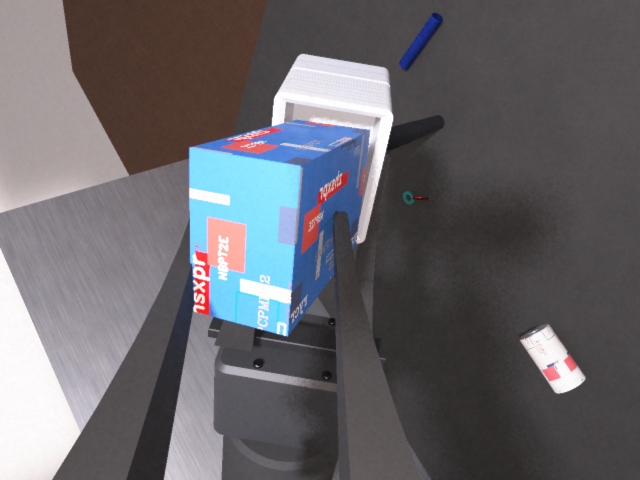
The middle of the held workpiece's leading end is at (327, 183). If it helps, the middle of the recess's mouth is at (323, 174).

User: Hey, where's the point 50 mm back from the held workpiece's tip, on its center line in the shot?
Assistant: (270, 224)

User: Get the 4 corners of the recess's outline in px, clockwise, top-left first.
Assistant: (284, 103), (381, 119), (356, 235), (273, 221)

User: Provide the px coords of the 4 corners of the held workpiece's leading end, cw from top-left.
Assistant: (296, 119), (370, 129), (356, 244), (288, 230)

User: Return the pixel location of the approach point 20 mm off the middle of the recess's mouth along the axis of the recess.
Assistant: (318, 200)

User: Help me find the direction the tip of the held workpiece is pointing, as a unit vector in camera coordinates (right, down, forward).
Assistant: [0.31, -0.32, 0.90]

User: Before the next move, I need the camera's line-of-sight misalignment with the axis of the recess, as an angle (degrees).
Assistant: 27°

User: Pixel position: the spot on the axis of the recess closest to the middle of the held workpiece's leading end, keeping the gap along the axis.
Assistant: (320, 187)

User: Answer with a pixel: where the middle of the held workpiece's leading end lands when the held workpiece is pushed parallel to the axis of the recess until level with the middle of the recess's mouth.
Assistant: (329, 170)

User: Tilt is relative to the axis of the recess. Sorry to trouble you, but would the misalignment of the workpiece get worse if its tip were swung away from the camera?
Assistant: Yes

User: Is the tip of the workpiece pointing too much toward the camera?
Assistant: No

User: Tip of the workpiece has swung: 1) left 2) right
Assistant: 2

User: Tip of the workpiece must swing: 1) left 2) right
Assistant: 1

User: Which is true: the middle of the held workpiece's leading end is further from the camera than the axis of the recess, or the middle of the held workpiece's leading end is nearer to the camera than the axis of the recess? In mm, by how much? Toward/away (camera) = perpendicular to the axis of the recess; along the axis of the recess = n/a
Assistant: nearer, 2.1 mm

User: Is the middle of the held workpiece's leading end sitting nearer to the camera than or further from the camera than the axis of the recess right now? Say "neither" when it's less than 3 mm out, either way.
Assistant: neither

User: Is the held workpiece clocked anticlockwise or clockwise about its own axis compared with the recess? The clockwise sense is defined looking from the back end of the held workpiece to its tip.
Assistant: anticlockwise

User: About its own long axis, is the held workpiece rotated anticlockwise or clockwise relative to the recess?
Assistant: anticlockwise

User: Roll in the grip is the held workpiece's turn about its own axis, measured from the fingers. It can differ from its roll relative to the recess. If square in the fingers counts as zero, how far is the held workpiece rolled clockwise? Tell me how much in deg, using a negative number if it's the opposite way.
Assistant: 4
